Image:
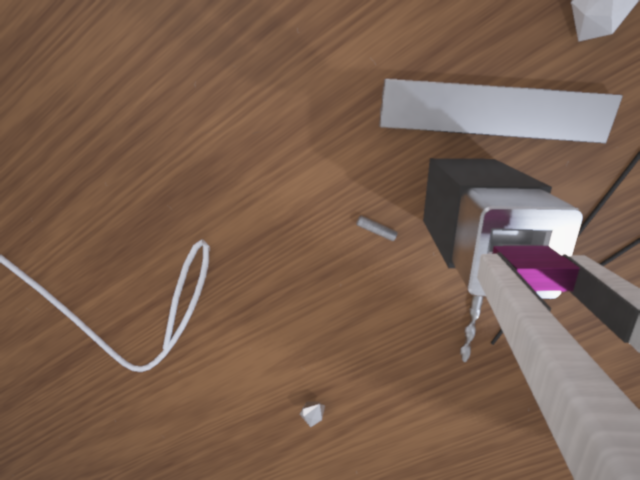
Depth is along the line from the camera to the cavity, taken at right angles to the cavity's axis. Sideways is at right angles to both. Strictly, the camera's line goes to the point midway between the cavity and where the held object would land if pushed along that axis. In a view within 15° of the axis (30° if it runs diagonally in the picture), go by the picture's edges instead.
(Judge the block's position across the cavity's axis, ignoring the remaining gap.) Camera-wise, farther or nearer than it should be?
Nearer

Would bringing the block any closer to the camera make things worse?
Yes

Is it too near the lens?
Yes

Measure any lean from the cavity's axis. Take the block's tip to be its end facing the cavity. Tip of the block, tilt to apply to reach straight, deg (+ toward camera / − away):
-3°

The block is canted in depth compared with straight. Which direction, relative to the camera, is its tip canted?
Toward the camera

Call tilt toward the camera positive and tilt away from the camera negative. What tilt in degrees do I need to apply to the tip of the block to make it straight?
-3°
